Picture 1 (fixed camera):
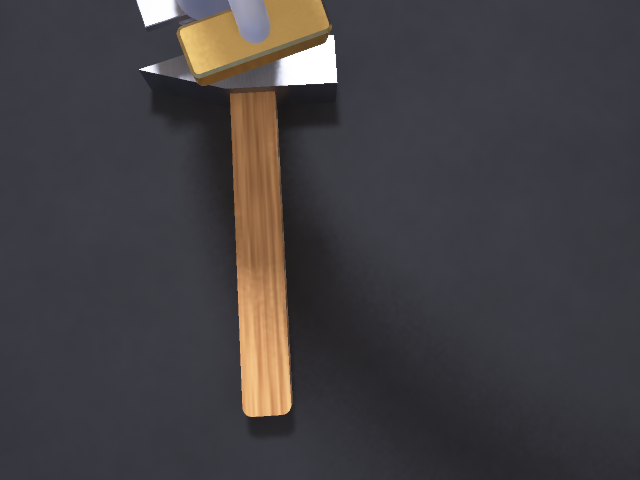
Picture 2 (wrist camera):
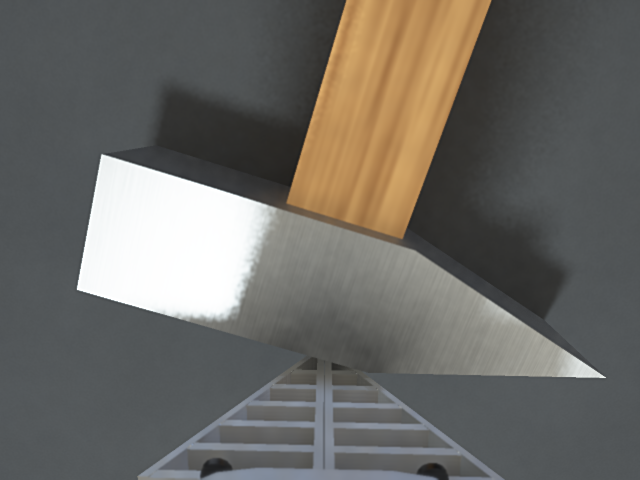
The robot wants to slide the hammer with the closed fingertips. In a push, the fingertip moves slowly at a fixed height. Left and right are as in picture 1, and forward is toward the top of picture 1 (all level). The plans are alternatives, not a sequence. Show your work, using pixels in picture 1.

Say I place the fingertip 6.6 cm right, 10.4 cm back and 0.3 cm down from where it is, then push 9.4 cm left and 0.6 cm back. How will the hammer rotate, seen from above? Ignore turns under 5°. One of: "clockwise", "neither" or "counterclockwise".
Center of mass: [259, 90]
Path: [334, 185] to [189, 193]
Looking along the push, its line passes 6.5 cm left of the center of mass.
Pushing on the left turns it clockwise.
Answer: clockwise

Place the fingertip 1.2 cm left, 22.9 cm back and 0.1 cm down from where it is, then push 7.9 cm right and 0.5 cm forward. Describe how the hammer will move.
Center of mass: [259, 90]
Path: [208, 382] to [337, 374]
Looking along the push, its line passes 18.4 cm right of the center of mass.
Pushing on the right turns it counterclockwise.
Answer: It slides, and turns counterclockwise by about 20° (seen from above).

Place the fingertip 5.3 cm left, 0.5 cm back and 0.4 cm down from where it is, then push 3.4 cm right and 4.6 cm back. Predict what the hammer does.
Center of mass: [259, 90]
Path: [158, 44] to [206, 108]
Looking along the push, its line passes 3.4 cm right of the center of mass.
Pushing on the right turns it counterclockwise.
Answer: It slides, and turns counterclockwise by about 25° (seen from above).

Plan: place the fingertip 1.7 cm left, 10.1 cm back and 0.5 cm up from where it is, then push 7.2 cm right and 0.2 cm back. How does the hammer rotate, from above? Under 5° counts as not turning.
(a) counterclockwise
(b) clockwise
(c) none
Center of mass: [259, 90]
Path: [206, 177] to [318, 180]
Looking along the push, its line passes 6.0 cm right of the center of mass.
Pushing on the right turns it counterclockwise.
Answer: a
